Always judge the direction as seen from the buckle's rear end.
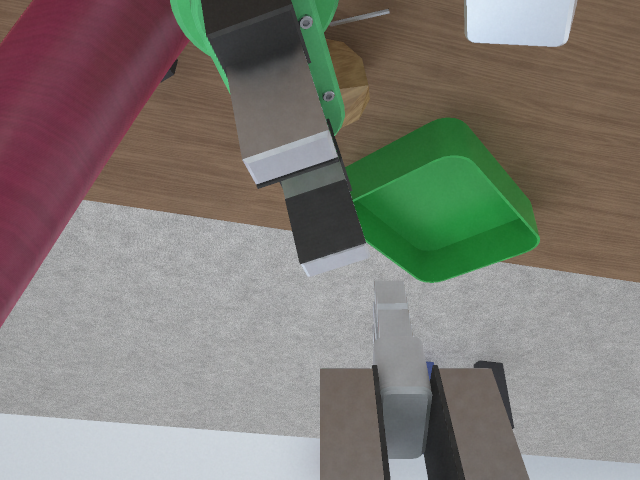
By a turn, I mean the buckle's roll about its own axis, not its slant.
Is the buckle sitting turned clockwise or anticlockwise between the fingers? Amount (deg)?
Anticlockwise, 1.8 degrees
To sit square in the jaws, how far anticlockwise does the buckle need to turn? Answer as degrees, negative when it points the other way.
-1.8
